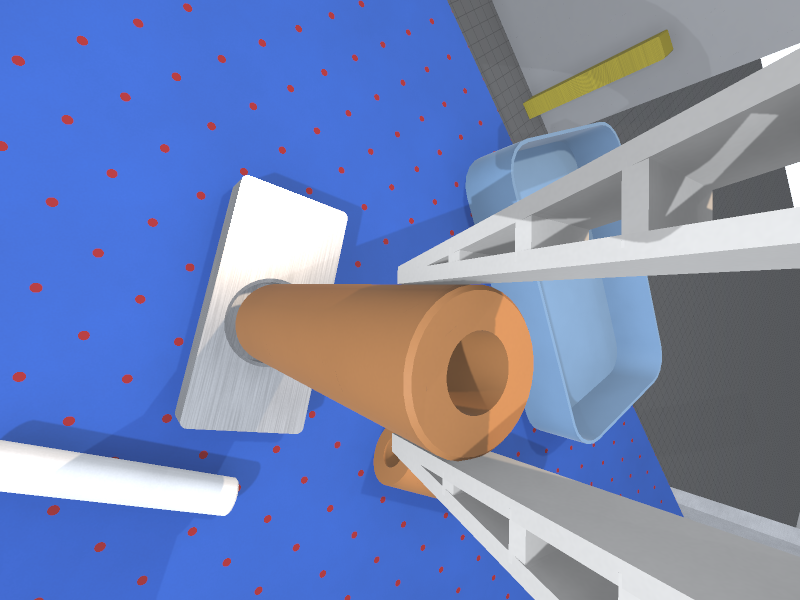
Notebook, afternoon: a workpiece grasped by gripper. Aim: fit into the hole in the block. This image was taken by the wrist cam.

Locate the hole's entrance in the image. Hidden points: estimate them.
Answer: (271, 322)
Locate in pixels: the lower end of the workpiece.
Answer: (277, 323)
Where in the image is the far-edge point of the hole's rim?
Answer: (310, 326)
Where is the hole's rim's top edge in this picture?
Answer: (277, 282)
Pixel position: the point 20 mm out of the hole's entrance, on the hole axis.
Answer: (285, 324)
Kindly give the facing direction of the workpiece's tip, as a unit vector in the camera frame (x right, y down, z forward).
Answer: [-0.58, -0.02, 0.82]
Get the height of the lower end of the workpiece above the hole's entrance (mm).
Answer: 9.5
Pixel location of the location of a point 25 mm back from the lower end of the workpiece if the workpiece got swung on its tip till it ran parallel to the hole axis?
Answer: (296, 325)
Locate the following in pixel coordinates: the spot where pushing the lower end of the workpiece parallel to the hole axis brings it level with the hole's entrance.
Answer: (271, 322)
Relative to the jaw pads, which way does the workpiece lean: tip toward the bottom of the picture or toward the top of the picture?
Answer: up
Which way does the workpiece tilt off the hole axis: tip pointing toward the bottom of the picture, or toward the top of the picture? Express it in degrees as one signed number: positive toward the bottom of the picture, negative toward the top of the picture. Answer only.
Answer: -2
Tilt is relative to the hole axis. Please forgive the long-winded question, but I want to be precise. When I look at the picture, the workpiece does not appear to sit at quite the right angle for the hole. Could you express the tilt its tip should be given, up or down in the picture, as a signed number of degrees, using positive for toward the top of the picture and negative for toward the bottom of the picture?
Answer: -2°
